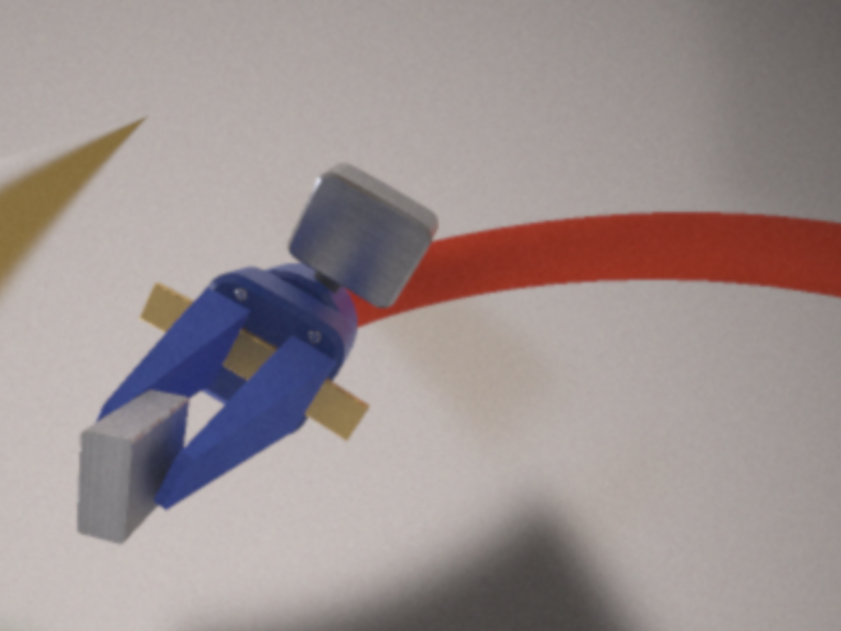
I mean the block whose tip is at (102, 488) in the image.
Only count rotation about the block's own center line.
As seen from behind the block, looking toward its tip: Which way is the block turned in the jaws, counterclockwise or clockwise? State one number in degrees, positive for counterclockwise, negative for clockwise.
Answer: -20

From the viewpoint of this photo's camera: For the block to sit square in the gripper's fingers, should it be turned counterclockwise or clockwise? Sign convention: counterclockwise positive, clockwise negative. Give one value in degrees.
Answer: -20

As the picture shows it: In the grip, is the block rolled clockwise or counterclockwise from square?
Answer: counterclockwise

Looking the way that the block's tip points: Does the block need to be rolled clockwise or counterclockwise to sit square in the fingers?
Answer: counterclockwise
